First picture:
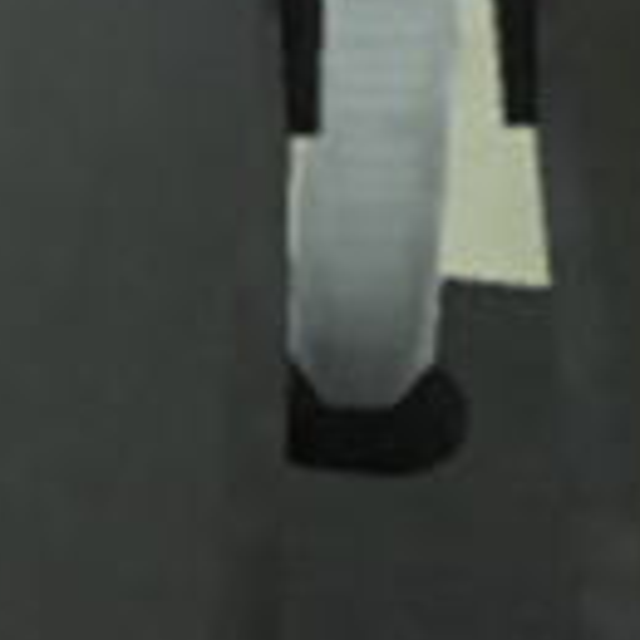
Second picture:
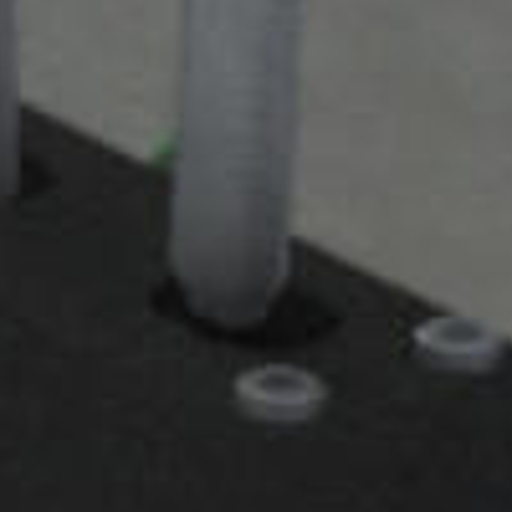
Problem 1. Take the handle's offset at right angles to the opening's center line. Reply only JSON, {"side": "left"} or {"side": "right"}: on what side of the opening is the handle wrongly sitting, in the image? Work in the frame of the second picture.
{"side": "left"}
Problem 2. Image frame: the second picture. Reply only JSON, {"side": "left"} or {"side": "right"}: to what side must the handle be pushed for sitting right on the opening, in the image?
{"side": "right"}
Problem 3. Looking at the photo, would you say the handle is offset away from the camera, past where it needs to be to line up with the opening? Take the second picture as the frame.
No
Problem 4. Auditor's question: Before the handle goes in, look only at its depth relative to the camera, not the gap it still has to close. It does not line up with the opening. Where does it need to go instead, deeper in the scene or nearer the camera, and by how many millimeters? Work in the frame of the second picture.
Deeper in the scene, 1.1 mm
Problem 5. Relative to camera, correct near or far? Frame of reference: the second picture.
Far
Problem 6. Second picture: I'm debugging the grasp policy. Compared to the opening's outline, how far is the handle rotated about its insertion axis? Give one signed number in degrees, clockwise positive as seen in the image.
-7°
